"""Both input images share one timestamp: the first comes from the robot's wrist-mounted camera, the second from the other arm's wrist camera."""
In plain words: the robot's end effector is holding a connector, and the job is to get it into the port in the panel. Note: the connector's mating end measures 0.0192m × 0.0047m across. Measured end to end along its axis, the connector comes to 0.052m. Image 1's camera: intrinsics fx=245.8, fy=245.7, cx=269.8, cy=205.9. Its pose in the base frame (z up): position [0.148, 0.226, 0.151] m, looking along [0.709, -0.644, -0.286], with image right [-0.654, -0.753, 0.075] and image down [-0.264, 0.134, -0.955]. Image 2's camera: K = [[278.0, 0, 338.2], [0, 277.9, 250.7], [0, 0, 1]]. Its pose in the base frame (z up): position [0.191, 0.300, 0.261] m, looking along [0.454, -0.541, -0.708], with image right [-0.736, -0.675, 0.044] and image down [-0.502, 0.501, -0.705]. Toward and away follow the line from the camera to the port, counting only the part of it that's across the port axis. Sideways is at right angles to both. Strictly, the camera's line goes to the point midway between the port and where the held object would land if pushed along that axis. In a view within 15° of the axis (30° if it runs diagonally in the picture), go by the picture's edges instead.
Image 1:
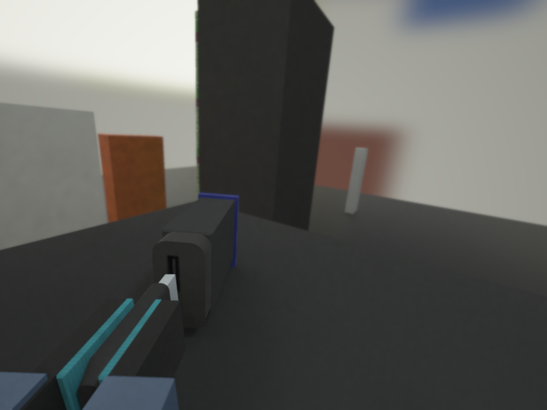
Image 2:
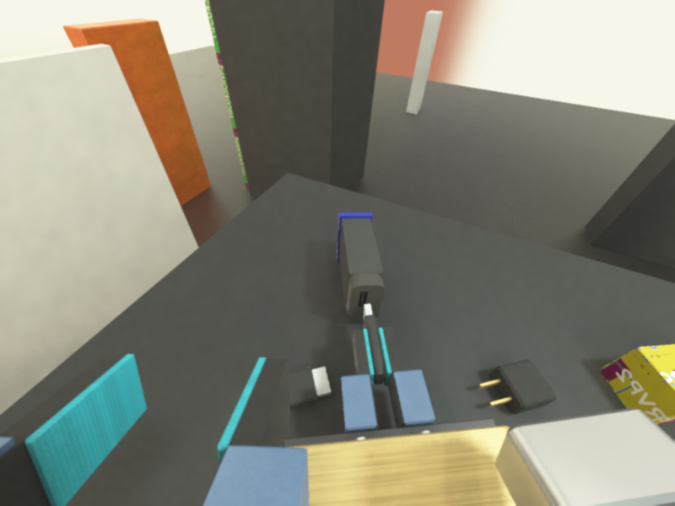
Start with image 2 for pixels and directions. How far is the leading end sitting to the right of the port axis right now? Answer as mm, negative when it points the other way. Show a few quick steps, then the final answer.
Leading end at (366, 310), port at (362, 299)
Gap along the axis ≈ 7.7 mm
Pushed straight in, it lands at (365, 302)
Its miss has a component of 1.9 px right
Scale that way ≈ 1.26 px/mm
Offset = 1.9 / 1.26 = 1.5 mm
Answer: 1.5
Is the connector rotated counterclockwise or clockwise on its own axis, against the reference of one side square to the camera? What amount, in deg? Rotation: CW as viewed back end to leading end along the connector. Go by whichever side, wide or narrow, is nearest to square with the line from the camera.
8 deg clockwise
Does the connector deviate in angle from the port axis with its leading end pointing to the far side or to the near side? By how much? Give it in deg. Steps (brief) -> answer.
If it were straight, the connector would be seen about 58° from end-on
It's seen about 58° from end-on
Its back end leans 58 - 58 = 0°
Answer: 0 deg
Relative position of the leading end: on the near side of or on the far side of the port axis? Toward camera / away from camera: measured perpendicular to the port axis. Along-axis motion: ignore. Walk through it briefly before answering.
Image 2: leading end at (366, 310), port at (362, 299)
Image 1: leading end at (172, 291), port at (173, 273)
Let g be the gap along the axis, d the offset away from image 2's camera, and s the offset to the right in image 2
s ≈ 1.5 mm
In image 2 it looks 9.2 mm out along the axis: 0.83 g + 0.56 d = 9.2
In image 1 it looks 4.7 mm across the axis (right is positive): 0.71 d + 0.7 s = 4.7
Solving: g = 7.6 mm, d = 5.1 mm
Answer: Far side
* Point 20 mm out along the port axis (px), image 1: (154, 299)
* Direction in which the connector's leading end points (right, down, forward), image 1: [0.03, -0.28, 0.96]
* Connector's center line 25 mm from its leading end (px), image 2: (372, 340)
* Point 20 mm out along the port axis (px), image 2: (366, 321)
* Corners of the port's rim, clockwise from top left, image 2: (360, 292), (367, 291), (364, 306), (358, 306)
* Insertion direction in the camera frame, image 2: [-0.08, -0.71, 0.70]
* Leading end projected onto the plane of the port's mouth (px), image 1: (178, 282)
